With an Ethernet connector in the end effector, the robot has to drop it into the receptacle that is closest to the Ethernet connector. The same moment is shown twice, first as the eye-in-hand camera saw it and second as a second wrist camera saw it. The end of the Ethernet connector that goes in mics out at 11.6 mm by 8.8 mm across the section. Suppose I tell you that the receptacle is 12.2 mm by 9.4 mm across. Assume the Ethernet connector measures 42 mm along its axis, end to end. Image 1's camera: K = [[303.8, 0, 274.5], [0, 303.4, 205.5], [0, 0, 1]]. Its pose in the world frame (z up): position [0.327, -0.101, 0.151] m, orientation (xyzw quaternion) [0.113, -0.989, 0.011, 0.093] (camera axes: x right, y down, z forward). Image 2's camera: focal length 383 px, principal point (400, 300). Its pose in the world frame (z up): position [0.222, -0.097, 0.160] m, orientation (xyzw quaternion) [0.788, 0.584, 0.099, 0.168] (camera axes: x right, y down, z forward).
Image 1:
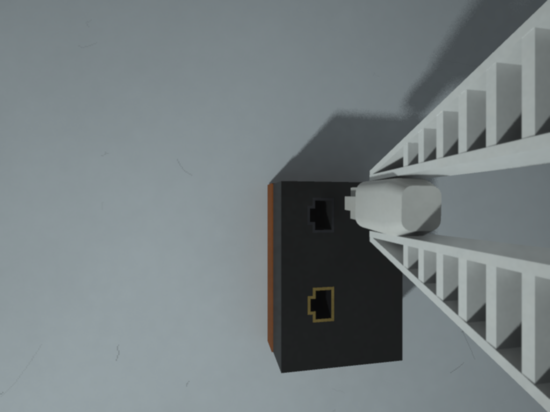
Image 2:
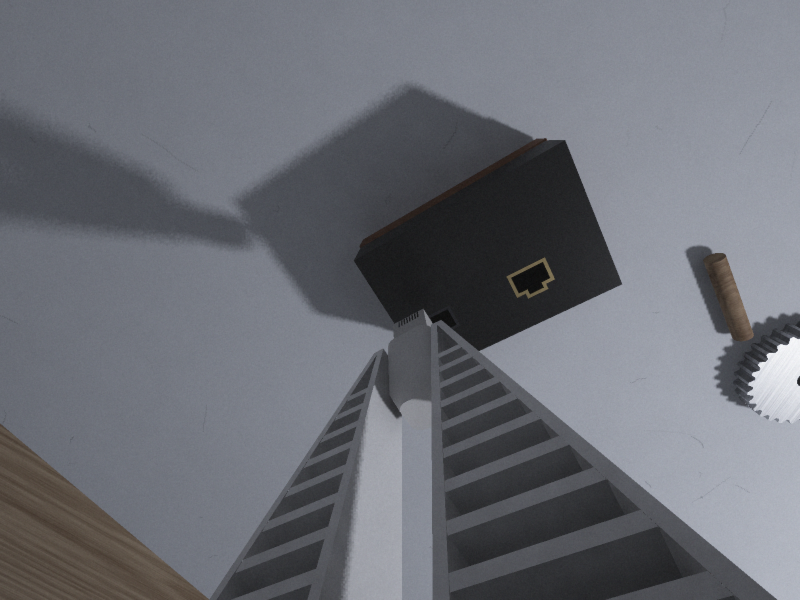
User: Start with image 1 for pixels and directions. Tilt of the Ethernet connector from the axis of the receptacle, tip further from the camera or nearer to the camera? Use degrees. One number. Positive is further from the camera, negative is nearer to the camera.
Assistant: +6
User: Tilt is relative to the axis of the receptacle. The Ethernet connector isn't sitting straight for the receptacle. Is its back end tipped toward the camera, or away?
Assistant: Toward
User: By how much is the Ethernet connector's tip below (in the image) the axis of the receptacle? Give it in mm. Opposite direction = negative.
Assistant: -5.2
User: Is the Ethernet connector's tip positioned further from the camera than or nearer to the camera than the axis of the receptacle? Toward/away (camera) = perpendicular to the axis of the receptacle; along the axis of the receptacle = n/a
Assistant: further
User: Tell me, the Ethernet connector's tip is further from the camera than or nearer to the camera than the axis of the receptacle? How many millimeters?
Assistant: 9.6 mm further
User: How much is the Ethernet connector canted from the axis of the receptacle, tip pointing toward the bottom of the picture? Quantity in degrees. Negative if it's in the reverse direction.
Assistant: -2
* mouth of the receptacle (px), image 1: (323, 215)
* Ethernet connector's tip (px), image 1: (358, 203)
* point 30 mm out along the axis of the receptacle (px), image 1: (356, 218)
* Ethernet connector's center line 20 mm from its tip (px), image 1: (381, 205)
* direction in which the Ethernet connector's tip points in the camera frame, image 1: [-0.09, -0.04, 1.00]
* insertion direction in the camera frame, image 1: [-0.19, 0.00, 0.98]
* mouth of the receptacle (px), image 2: (437, 324)
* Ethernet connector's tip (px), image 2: (412, 323)
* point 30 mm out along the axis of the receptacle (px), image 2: (442, 368)
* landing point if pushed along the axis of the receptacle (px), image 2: (413, 309)
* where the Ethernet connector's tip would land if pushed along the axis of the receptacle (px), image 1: (345, 203)
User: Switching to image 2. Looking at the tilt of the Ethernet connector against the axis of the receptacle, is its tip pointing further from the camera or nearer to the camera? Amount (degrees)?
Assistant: 4° nearer
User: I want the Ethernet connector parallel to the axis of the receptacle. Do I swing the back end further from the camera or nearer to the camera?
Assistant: nearer
